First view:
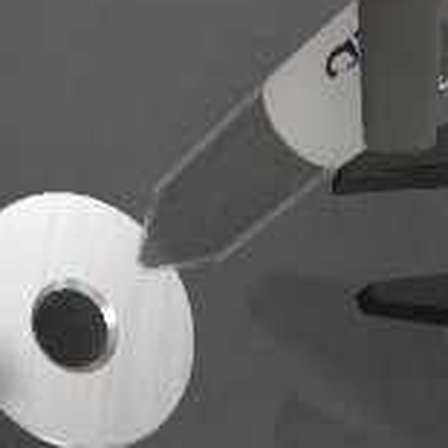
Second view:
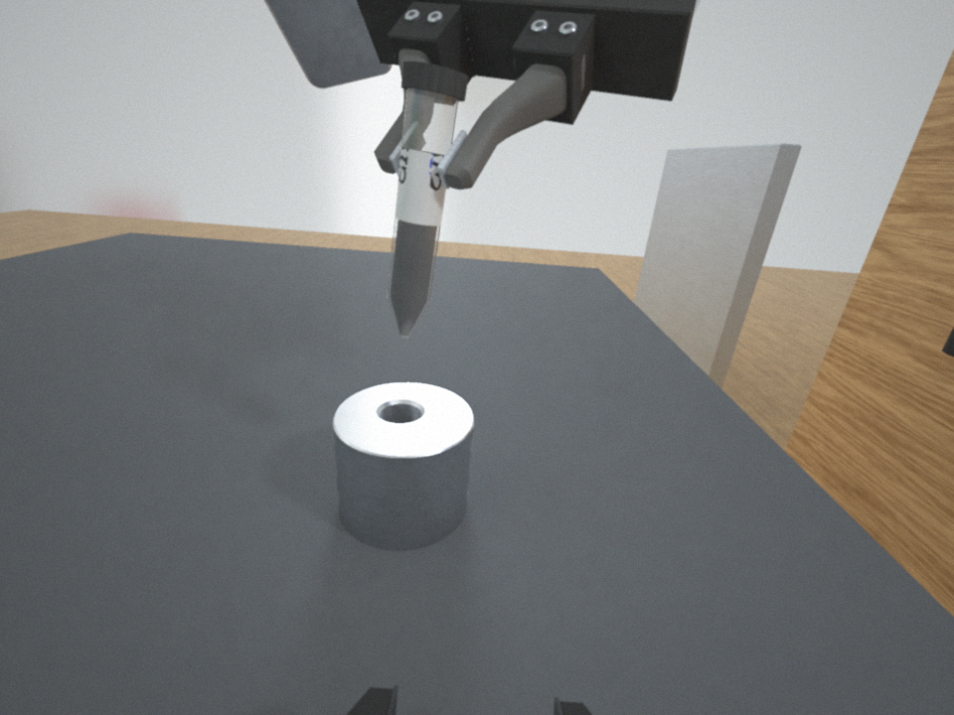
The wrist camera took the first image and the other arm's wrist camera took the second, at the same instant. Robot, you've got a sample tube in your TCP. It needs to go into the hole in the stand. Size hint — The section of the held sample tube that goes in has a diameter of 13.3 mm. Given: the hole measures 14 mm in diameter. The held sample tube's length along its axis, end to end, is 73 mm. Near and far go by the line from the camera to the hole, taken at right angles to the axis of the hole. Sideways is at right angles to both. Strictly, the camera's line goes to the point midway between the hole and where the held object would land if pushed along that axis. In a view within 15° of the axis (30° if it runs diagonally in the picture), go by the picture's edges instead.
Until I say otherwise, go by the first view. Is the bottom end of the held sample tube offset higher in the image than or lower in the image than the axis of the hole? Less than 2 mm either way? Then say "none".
none
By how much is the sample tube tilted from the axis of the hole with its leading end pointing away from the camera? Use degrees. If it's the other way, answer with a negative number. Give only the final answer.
-4
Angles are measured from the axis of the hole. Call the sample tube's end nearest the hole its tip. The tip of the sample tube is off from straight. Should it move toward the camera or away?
away
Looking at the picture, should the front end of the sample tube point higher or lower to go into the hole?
higher
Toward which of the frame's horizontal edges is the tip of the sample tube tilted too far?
Toward the bottom edge
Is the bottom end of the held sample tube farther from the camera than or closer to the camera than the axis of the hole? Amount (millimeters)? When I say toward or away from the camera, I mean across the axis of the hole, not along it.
closer, 1 mm
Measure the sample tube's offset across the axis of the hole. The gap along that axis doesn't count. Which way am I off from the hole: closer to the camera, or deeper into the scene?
Closer to the camera.
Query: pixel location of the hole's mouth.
(75, 325)
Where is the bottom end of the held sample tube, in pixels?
(145, 262)
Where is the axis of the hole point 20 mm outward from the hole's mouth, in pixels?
(135, 282)
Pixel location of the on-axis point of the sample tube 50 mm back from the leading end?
(392, 49)
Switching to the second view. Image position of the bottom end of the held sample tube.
(404, 336)
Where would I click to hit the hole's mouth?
(400, 410)
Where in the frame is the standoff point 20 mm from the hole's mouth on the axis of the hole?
(401, 356)
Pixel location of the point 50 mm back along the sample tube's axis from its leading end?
(424, 168)
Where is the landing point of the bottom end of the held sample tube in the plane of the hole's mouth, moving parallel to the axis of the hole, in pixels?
(403, 407)
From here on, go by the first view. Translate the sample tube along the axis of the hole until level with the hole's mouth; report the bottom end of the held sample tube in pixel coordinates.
(64, 321)
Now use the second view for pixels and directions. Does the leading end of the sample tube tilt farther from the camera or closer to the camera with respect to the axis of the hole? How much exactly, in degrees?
farther, 1°
